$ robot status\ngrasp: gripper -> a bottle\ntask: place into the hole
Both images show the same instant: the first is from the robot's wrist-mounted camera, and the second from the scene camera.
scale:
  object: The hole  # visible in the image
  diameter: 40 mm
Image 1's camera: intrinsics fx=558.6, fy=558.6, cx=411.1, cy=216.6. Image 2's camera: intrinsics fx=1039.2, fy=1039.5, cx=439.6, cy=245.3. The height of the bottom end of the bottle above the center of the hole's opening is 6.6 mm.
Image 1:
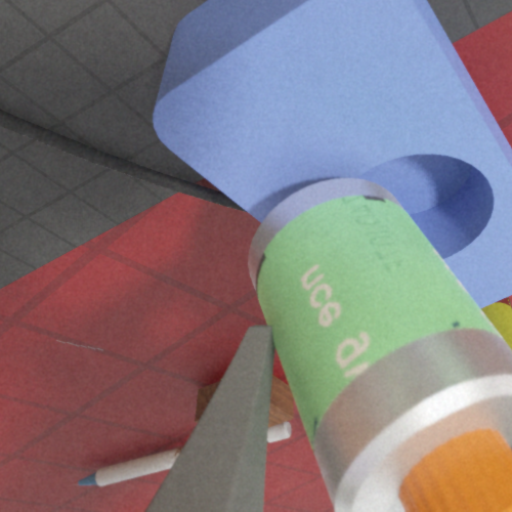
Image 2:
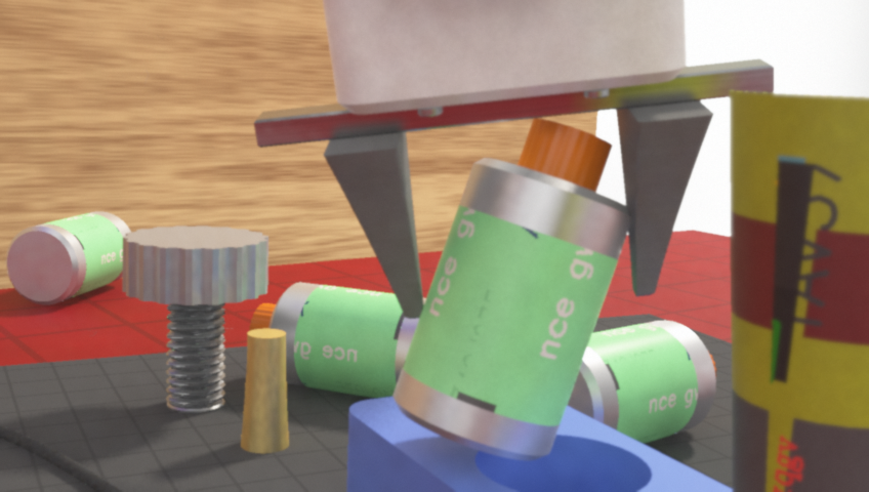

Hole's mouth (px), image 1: (415, 216)
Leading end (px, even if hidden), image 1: (328, 243)
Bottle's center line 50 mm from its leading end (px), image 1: (424, 417)
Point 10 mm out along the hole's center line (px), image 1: (422, 246)
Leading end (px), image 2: (468, 430)
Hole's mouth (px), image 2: (562, 464)
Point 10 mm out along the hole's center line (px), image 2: (565, 422)
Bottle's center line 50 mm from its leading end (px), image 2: (541, 223)
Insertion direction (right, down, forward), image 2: [-0.04, 0.99, 0.17]
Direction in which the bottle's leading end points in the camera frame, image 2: [-0.33, 0.94, 0.04]
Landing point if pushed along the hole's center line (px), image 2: (467, 457)
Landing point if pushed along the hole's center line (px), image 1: (326, 222)
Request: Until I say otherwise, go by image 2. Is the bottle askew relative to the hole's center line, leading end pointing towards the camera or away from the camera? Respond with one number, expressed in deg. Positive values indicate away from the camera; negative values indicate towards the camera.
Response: -9
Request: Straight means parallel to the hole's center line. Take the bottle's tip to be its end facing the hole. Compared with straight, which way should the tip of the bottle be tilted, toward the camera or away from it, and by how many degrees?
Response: Away from the camera, 9°
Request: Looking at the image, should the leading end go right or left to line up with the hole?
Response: Right
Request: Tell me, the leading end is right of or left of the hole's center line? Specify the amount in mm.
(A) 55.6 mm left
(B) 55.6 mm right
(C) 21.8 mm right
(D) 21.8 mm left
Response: D
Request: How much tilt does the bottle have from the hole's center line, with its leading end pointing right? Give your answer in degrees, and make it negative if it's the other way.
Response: -16
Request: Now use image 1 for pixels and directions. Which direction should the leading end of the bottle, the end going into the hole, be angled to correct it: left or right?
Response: right
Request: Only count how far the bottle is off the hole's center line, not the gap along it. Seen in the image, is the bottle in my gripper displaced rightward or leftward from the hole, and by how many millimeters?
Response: Leftward, 21.7 mm
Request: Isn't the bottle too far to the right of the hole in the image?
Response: No
